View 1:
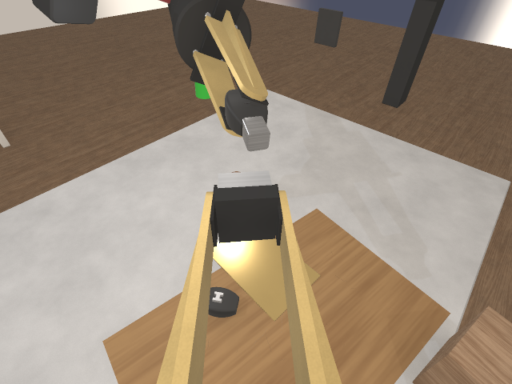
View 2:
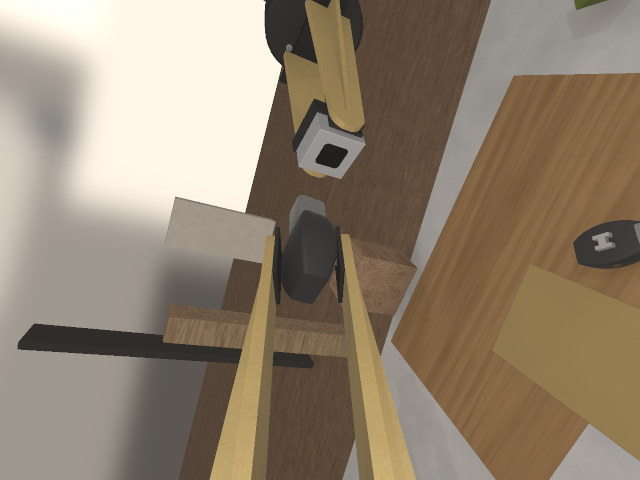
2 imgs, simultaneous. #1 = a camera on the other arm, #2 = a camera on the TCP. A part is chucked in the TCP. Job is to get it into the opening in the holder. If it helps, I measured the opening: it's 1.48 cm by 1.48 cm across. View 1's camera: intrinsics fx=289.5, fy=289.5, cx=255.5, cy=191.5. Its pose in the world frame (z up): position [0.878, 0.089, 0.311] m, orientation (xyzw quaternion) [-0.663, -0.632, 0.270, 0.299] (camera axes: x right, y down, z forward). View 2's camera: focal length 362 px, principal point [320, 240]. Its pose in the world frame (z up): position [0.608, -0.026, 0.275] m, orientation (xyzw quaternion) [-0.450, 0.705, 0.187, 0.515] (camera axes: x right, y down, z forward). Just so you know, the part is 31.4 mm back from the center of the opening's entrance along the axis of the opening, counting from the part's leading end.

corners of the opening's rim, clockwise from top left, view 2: [325, 142], [349, 150], [336, 169], [313, 162]
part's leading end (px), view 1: [258, 142]
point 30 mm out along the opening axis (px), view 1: [240, 161]
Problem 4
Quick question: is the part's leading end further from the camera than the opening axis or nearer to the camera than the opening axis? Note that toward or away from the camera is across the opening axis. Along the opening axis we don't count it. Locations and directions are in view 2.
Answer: further
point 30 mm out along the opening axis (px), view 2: [339, 196]
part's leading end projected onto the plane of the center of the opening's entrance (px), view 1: [265, 172]
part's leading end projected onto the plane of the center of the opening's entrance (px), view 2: [301, 165]
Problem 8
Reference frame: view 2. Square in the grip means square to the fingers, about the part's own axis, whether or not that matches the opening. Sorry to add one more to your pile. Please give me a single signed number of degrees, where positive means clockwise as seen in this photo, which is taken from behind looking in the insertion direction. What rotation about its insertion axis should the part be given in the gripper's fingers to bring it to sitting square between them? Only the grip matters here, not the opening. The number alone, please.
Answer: -24
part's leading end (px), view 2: [307, 208]
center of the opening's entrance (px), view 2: [331, 156]
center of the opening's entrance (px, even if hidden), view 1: [243, 190]
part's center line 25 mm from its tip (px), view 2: [307, 241]
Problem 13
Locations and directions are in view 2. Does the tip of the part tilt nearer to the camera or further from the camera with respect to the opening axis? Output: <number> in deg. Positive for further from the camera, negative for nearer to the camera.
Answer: 13
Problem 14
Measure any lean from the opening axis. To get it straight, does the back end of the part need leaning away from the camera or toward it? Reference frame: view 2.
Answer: Away from the camera
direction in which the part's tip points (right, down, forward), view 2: [-0.04, -0.66, 0.75]
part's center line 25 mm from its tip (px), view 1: [248, 118]
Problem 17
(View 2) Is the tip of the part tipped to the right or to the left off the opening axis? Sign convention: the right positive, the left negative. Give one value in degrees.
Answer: 3
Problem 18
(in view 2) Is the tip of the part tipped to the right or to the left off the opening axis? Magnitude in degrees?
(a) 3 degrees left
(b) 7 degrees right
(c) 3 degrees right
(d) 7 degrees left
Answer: c
